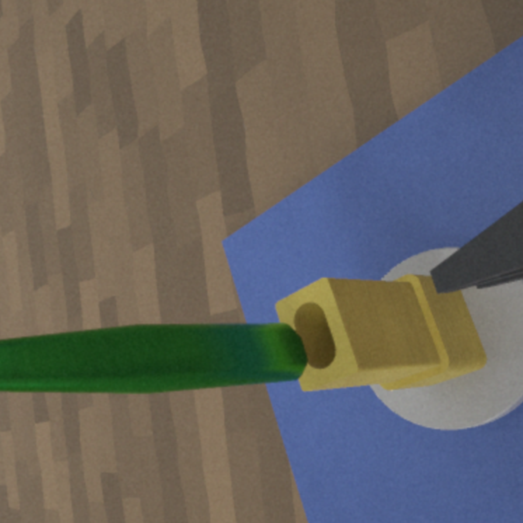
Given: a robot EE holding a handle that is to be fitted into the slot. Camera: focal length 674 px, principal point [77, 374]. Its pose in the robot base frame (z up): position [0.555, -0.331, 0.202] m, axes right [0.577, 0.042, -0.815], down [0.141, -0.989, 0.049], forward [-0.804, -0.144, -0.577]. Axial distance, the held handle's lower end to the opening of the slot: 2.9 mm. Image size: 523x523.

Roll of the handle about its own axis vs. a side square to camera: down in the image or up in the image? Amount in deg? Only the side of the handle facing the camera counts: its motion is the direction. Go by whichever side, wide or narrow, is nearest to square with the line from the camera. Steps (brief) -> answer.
Across its leading end, its midline runs from [293, 334] to [303, 368]
Square to the camera, that would run from [297, 333] to [299, 369]
So it's rolled about 17° up in the image
Answer: up, 17 deg
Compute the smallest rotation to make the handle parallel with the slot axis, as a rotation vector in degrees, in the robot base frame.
[0, 0, 0]
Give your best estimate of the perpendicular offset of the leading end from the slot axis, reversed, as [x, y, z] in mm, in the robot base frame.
[1.9, 3.8, 0.0]
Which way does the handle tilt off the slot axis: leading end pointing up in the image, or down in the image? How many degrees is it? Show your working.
Leading end at [298, 351]
50 mm back along its center line: [133, 359]
If it were straight, that would be at [132, 359]
The difference has a component of 0.2 px down in the image
At about 5.28 px/mm, that's 0.2 / 5.28 = 0.0 mm
Its back end leans asin(0.0 / 50) = 0° that way
Answer: 0 deg
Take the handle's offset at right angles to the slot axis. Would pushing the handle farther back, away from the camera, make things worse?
Yes
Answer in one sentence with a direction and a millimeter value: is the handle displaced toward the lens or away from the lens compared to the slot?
It is displaced 2.4 mm away from the lens.
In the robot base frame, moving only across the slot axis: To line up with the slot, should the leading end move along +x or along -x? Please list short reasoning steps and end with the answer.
Move down in the image ≈ -3.5 mm, along [0.14, -0.99, 0.00]
Move farther from the camera ≈ -2.4 mm, along [-0.99, -0.14, 0.00]
x: -3.5 × 0.14 + -2.4 × -0.99 = 1.9 mm
Answer: +x
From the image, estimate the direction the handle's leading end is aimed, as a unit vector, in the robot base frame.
[0.00, 0.00, -1.00]
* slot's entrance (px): [314, 335]
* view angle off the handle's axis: 37 deg
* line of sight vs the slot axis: 35 deg
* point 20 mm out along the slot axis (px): [257, 336]
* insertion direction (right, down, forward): [0.82, -0.05, 0.58]
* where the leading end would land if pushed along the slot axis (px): [305, 350]
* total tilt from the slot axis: 0 deg
